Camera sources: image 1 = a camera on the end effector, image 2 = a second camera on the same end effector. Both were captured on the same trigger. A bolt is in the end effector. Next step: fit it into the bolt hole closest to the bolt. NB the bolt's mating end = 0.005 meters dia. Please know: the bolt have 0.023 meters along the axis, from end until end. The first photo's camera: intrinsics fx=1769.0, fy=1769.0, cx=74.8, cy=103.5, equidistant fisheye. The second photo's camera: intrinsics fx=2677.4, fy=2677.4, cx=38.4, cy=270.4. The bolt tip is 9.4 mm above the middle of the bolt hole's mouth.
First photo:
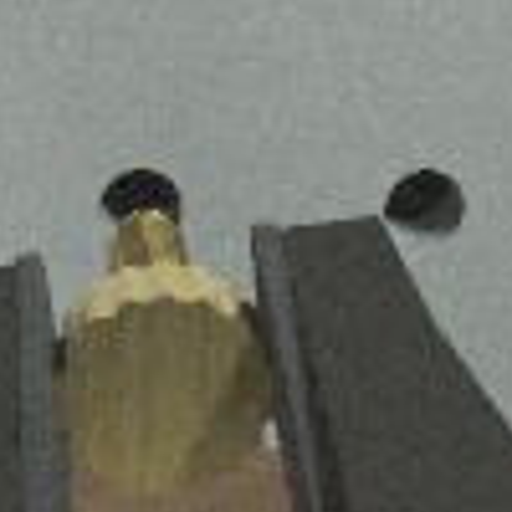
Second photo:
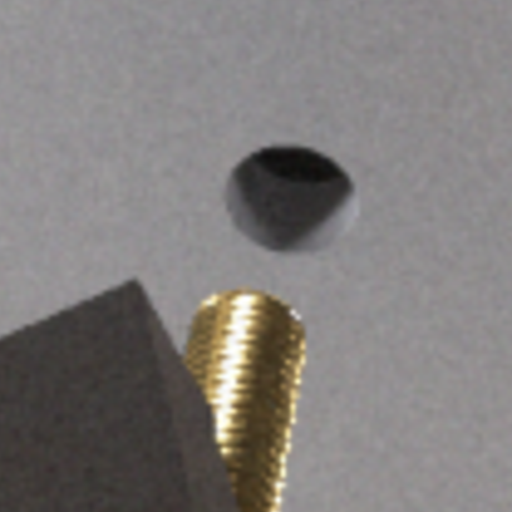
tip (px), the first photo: x=146, y=245
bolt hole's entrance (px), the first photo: x=140, y=208
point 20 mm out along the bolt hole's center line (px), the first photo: x=155, y=319
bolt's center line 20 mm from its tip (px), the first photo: x=163, y=373
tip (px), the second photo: x=248, y=333
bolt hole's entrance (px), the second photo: x=291, y=200
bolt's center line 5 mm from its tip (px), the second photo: x=233, y=408
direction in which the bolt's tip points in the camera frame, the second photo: [0.18, -0.59, 0.79]
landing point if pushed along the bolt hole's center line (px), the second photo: x=274, y=204
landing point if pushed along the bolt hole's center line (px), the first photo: x=140, y=198

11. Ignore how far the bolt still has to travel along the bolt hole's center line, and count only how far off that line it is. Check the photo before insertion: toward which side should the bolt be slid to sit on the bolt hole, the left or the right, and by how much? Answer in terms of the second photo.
The right, 0.7 mm

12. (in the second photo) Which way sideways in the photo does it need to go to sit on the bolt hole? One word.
right

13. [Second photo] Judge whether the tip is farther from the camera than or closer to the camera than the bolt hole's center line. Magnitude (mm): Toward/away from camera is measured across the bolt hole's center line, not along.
farther, 0.4 mm

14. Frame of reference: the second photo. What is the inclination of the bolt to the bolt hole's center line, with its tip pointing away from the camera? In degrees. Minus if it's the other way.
0.0

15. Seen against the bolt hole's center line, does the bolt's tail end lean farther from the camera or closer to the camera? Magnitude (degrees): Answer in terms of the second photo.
0.0°

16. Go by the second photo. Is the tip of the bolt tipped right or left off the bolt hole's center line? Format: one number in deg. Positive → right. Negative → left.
0.0
